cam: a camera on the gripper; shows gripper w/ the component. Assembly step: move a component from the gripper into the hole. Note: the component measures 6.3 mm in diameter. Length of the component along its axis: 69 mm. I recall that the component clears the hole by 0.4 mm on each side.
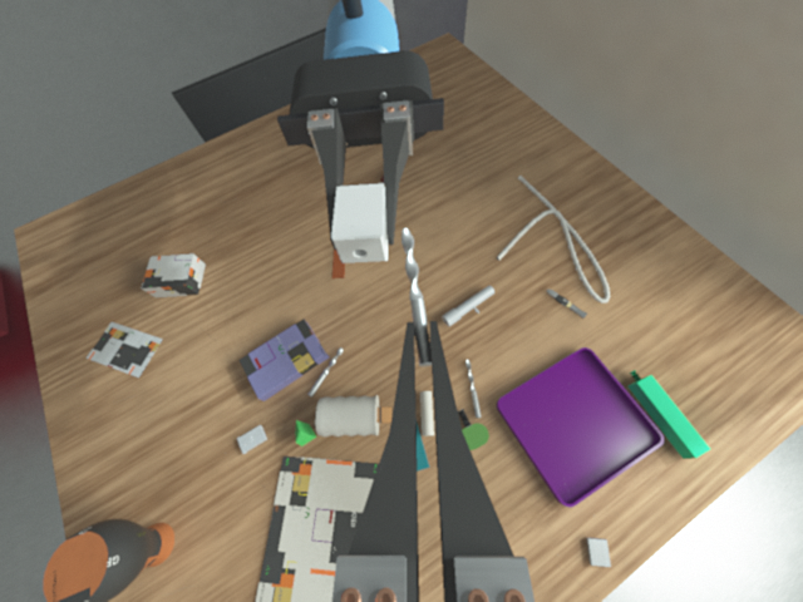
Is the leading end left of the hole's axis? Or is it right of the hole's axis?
Right

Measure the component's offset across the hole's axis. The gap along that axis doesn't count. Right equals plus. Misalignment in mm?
24.5 mm

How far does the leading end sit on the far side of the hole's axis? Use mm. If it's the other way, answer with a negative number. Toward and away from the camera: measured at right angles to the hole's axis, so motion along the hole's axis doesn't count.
-27.5

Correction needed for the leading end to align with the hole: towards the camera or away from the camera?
Away

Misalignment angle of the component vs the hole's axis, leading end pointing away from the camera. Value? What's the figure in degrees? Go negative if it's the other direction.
-5.2

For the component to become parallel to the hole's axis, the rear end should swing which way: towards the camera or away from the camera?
Towards

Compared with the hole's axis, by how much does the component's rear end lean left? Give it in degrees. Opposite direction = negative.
-7.0

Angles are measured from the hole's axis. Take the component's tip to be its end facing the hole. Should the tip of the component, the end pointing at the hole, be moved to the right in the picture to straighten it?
Yes

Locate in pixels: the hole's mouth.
(360, 253)

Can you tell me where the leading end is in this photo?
(406, 231)

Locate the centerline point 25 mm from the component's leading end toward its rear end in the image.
(413, 275)

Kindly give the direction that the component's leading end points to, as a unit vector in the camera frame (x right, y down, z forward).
[-0.12, -0.92, 0.37]

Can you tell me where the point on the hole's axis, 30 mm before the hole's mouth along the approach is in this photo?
(357, 299)

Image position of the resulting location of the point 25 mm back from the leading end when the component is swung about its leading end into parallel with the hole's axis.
(407, 273)

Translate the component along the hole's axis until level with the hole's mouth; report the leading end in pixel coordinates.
(406, 224)

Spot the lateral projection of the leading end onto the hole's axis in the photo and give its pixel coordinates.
(359, 260)
